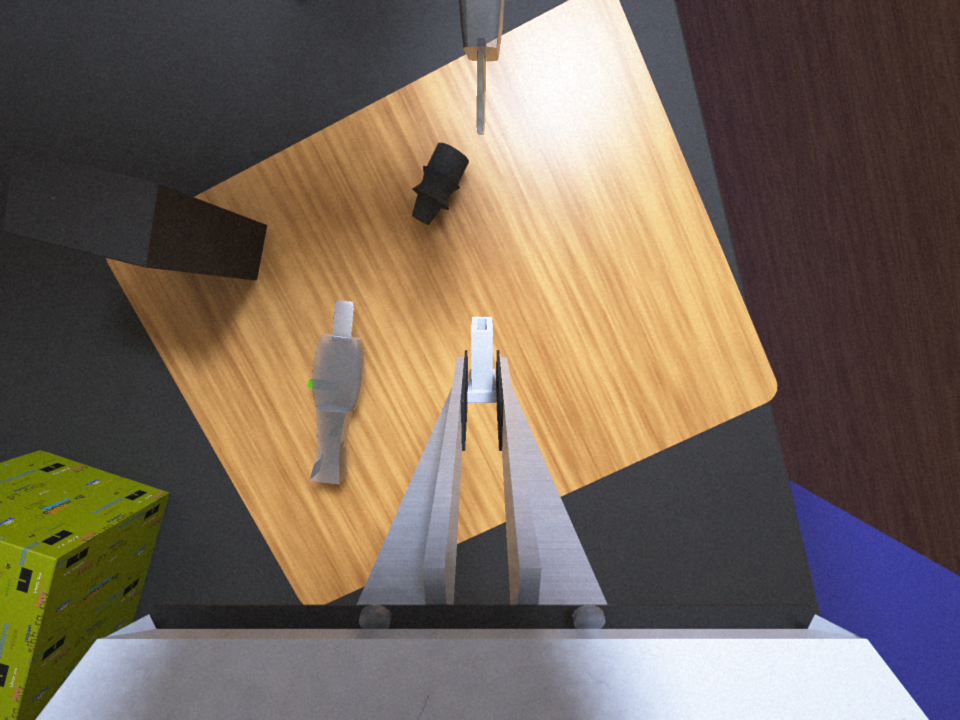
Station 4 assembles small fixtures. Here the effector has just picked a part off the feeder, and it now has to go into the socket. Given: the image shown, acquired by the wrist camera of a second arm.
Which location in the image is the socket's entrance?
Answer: (482, 324)
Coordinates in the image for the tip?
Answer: (480, 134)
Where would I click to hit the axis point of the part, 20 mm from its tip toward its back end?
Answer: (481, 59)
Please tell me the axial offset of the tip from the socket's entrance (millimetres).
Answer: 61.0
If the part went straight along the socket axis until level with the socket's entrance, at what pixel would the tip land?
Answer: (481, 319)
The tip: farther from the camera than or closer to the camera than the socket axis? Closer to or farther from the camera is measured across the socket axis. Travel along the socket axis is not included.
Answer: Farther
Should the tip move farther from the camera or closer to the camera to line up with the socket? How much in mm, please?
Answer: 5.1 mm closer
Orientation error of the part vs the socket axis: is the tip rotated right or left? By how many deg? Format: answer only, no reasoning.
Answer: 0.9° left
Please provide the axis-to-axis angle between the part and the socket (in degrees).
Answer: 1.1
